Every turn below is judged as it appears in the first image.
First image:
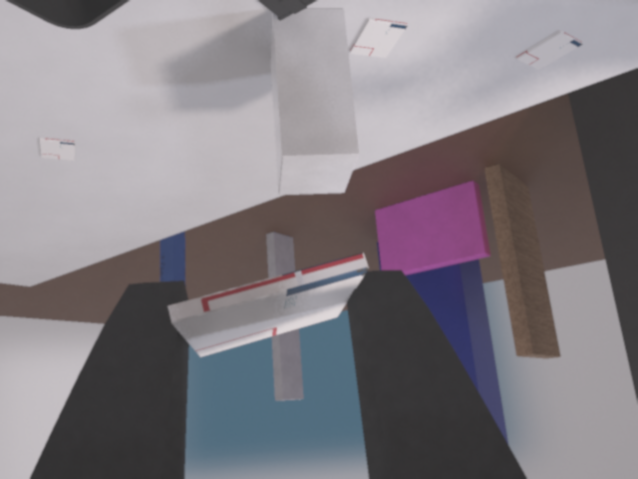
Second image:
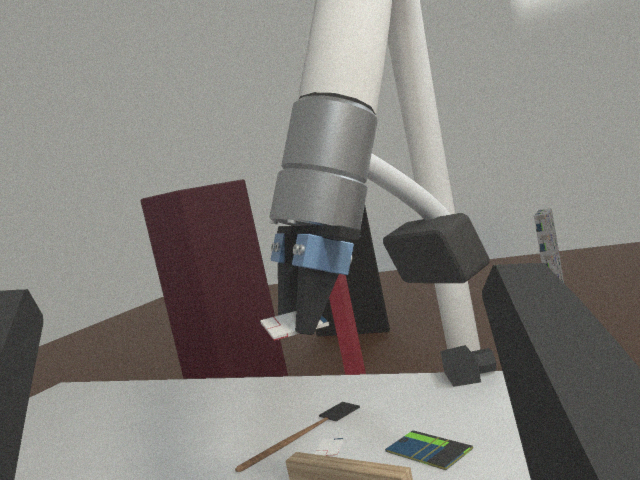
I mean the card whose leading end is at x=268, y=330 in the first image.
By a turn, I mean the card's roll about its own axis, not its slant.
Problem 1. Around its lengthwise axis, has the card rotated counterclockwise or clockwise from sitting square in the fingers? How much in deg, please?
counterclockwise, 13°
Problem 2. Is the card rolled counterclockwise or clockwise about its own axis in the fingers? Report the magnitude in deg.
counterclockwise, 13°
